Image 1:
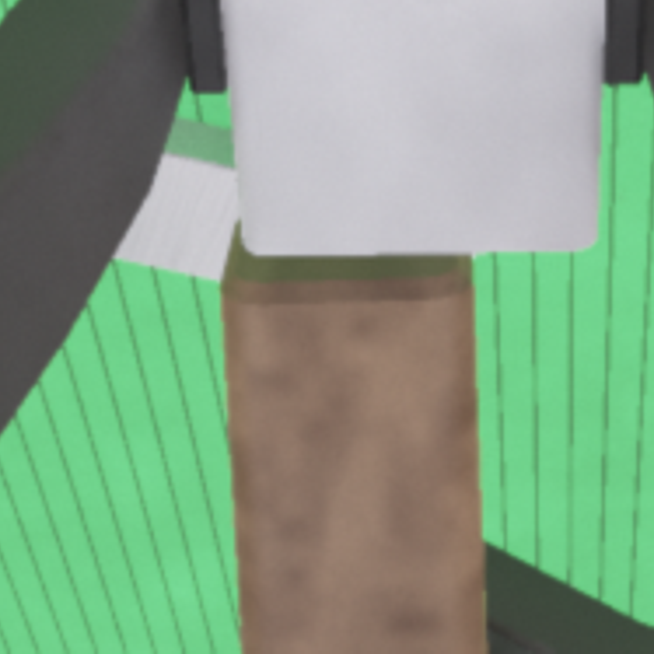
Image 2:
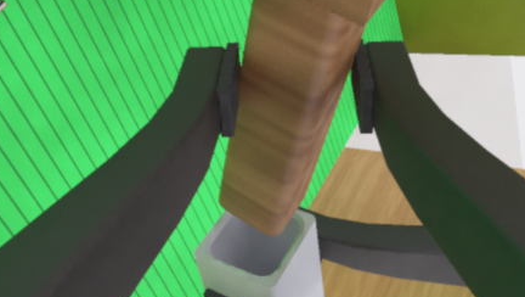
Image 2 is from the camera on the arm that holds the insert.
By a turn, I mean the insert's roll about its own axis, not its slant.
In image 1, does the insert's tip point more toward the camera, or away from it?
toward
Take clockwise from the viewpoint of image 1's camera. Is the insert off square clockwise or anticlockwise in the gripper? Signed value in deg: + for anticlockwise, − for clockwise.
+29
